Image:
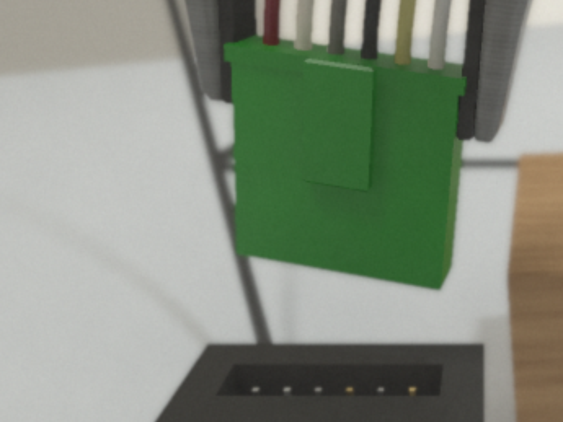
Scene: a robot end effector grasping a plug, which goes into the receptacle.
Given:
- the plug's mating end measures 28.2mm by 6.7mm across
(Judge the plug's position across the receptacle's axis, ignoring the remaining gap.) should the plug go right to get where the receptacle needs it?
no
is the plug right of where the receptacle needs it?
yes
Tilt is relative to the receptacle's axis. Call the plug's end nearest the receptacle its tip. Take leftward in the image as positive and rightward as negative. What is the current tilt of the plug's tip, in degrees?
5°
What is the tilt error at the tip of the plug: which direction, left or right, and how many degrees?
Left, 5°
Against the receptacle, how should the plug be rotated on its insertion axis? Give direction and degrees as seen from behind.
Anticlockwise 10°
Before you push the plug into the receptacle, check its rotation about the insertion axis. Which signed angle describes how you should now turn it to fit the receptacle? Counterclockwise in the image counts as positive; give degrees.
+10°
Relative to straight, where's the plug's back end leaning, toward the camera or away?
It's leaning toward the camera.
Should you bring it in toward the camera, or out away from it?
In toward the camera
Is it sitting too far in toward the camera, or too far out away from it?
Too far out away from it
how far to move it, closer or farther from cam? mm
closer, 6.0 mm
